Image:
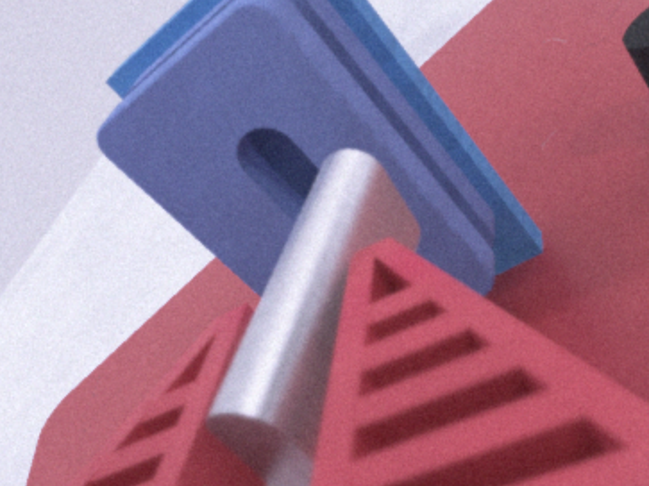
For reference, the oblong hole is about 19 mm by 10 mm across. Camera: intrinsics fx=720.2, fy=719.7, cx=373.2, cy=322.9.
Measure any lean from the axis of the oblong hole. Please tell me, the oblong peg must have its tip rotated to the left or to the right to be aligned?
To the left.
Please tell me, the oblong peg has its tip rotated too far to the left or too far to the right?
Too far to the right.
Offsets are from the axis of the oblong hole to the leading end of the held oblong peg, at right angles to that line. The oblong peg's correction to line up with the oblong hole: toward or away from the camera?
Away
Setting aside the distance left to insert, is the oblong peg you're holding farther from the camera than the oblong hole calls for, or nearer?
Nearer
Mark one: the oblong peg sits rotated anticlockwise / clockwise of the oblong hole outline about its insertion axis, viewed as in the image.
clockwise
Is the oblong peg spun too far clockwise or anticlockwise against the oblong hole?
clockwise
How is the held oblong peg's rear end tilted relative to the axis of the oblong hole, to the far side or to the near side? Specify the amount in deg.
far side, 8°
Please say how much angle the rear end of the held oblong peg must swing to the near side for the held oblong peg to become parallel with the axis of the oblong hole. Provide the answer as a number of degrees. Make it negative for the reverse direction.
8
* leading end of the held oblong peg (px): (372, 204)
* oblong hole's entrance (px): (289, 179)
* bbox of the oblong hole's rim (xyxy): [236, 127, 339, 225]
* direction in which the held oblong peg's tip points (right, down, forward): [0.23, -0.75, 0.62]
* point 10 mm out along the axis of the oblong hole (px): (275, 216)
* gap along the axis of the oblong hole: 16 mm
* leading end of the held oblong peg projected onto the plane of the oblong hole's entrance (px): (385, 142)
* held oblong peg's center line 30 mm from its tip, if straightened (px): (335, 376)
